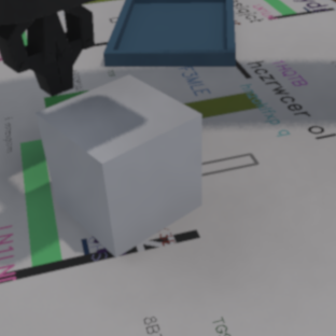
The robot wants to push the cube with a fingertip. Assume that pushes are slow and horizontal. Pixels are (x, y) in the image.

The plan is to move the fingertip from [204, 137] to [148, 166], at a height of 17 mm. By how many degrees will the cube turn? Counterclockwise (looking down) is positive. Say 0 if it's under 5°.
0
